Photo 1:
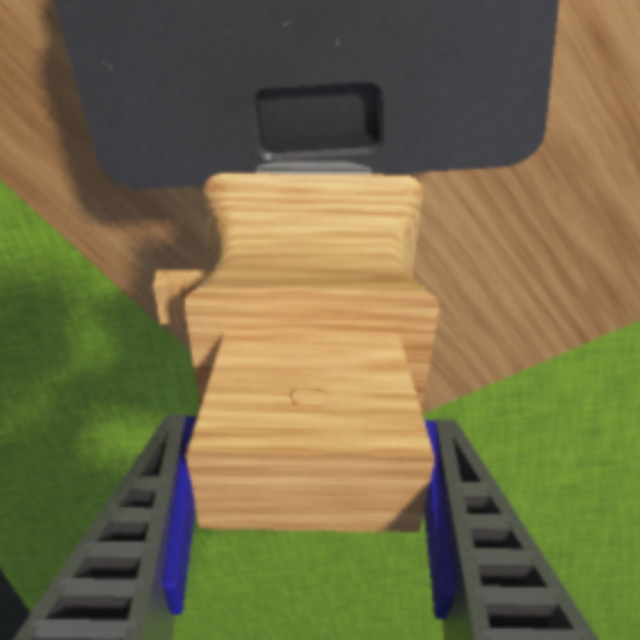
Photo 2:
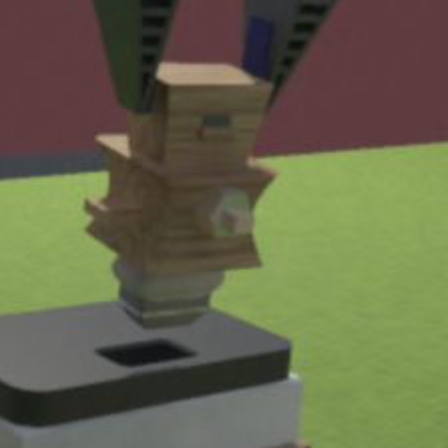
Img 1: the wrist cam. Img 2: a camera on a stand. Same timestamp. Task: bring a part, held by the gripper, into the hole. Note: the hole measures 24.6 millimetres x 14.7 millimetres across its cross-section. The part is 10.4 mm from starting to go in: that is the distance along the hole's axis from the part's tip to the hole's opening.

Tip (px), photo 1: (313, 176)
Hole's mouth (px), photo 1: (317, 122)
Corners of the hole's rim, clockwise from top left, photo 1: (253, 93), (377, 85), (379, 149), (261, 156)
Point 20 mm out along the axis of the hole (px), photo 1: (317, 176)
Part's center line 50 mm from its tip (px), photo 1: (310, 389)
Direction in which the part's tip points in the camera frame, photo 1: [0.02, -0.67, 0.74]
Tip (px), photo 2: (160, 321)
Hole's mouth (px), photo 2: (146, 352)
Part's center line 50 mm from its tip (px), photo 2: (190, 139)
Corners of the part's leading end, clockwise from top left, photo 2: (130, 318), (174, 313), (190, 325), (145, 330)
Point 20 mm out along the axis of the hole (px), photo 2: (153, 280)
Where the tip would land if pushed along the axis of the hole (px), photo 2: (156, 360)
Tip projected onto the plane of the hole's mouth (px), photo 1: (313, 148)
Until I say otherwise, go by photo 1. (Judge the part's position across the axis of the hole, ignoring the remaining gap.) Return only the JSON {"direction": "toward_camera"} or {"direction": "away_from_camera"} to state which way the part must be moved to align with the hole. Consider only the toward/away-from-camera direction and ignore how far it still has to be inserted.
{"direction": "toward_camera"}
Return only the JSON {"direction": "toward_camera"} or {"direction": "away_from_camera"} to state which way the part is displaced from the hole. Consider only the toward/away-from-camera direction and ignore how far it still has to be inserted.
{"direction": "away_from_camera"}
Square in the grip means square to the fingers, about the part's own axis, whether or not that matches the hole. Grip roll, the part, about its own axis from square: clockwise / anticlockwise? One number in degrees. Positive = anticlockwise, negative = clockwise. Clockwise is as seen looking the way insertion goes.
0.0
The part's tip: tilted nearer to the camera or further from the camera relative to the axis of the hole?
Nearer
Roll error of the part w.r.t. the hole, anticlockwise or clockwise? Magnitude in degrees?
Clockwise, 4.9°
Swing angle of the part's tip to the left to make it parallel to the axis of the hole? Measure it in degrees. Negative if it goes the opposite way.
0.0
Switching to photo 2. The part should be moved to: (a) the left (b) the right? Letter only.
a
